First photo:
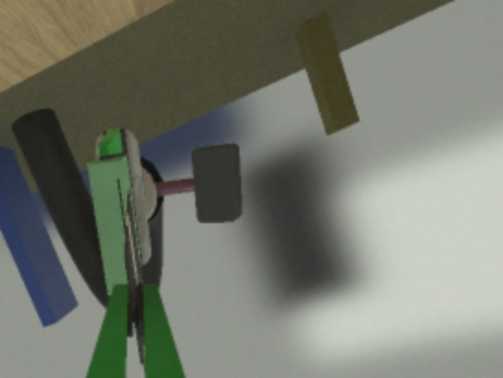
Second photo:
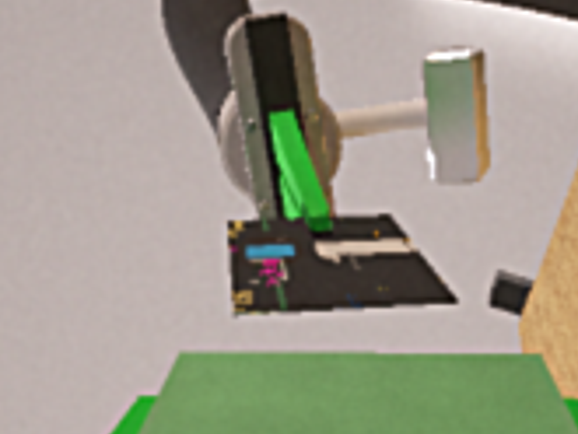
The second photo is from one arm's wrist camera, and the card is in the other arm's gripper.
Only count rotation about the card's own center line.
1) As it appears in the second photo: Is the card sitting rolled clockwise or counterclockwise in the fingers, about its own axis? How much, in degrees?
Clockwise, 7°

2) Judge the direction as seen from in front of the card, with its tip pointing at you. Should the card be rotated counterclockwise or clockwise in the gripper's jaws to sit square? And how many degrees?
Counterclockwise, 7°

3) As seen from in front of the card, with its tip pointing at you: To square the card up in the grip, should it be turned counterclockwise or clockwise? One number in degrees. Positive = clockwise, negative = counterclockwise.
-7

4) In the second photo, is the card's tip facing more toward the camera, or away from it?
Toward

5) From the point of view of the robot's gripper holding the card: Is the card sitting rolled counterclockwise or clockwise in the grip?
Counterclockwise
